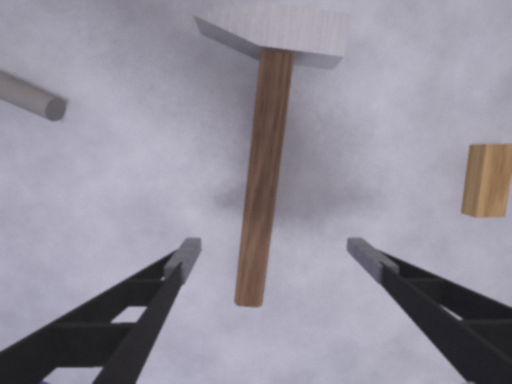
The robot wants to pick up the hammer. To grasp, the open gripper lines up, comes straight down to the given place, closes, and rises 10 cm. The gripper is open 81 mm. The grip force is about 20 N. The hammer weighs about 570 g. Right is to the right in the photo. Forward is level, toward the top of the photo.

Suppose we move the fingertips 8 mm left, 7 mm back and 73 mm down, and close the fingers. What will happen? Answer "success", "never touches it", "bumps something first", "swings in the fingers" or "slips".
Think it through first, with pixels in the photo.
Open fingertips: [210, 219] and [303, 220]
Their height above the table: 10 mm
Way in: clear.
The fingers overlap it by 11 mm from their tips.
Width at the pads: 25 mm
Once gripped, the pads press on it about 5° from head-on.
Weight: about 570 g
Center of mass: [281, 55], 131 mm horizontally from the middle of where it's gripped
That's more twist than the pads can resist.
Answer: swings in the fingers

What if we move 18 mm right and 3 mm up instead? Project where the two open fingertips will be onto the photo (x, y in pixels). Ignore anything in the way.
[234, 246] and [381, 246]

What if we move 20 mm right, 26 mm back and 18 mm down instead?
[239, 270] and [362, 270]

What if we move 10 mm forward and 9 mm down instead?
[204, 222] and [341, 223]

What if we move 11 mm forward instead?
[201, 226] and [347, 226]

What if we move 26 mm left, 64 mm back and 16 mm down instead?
[171, 326] and [292, 325]

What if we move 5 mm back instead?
[202, 252] and [345, 251]

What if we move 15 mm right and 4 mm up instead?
[227, 247] and [376, 247]

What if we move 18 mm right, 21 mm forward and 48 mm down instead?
[238, 192] and [346, 192]
